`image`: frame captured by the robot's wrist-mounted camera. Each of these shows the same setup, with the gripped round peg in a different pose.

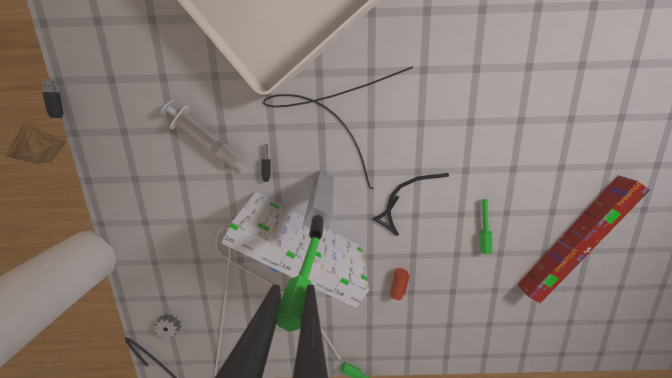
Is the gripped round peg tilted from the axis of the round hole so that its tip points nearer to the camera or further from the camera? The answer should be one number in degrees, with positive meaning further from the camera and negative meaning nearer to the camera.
-9.6

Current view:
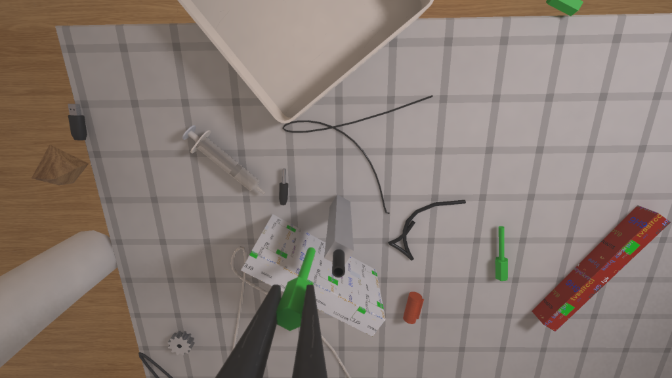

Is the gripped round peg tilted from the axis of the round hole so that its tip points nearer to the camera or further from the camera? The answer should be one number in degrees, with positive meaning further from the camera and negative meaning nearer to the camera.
-0.4
